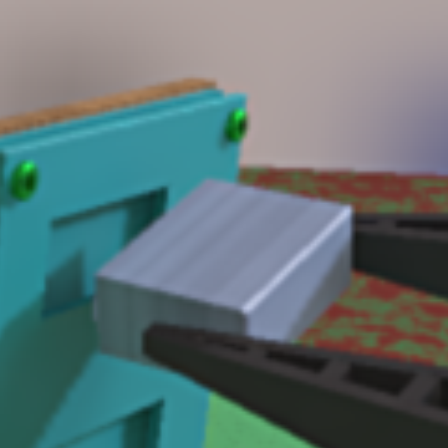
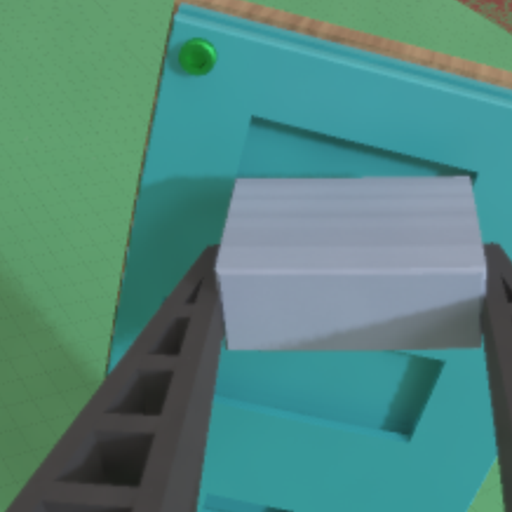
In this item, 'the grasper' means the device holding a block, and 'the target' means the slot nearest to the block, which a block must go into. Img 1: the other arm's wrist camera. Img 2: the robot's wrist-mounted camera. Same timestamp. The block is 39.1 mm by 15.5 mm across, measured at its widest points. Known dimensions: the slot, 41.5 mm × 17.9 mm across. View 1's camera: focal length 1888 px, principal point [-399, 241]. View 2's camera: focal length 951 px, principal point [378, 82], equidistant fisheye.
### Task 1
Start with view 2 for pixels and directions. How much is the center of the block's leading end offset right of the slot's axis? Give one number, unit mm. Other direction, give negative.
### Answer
0.2

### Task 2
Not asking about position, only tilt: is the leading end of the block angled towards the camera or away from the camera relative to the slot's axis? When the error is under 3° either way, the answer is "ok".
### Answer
ok

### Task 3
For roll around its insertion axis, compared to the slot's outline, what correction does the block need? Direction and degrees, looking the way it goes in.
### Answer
Clockwise 17°
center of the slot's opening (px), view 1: [107, 250]
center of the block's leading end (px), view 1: [151, 262]
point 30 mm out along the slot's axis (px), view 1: [267, 287]
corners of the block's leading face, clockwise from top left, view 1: [93, 275], [202, 182], [204, 251], [97, 347]
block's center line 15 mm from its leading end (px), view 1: [231, 281]
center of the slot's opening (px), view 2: [353, 187]
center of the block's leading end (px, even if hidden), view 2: [353, 215]
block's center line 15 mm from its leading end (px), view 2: [352, 265]
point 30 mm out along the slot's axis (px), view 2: [350, 287]
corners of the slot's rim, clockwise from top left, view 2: [251, 115], [479, 172], [447, 252], [230, 200]
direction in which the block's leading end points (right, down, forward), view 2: [-0.01, -0.41, 0.91]
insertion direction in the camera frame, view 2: [-0.01, -0.41, 0.91]
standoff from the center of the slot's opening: 8.5 mm
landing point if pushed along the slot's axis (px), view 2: [354, 189]
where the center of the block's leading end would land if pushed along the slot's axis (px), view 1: [108, 252]
